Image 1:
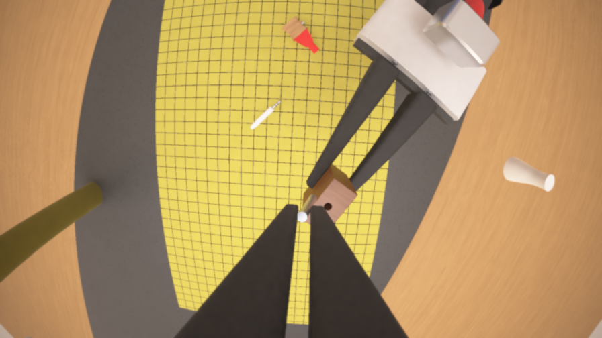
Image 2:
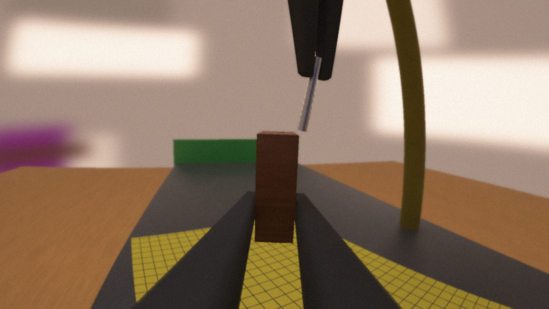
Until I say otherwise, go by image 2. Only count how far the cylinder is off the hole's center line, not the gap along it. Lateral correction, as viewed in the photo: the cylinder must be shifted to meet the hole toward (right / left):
Left

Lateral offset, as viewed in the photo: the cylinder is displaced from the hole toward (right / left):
Right

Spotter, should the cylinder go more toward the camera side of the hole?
Yes

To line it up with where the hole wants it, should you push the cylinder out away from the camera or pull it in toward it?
Pull in

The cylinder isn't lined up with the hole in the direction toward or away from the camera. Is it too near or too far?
Too far

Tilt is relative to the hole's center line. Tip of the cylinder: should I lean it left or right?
Right.

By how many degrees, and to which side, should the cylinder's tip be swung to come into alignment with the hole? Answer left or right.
10 degrees, right

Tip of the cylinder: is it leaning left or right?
Left.
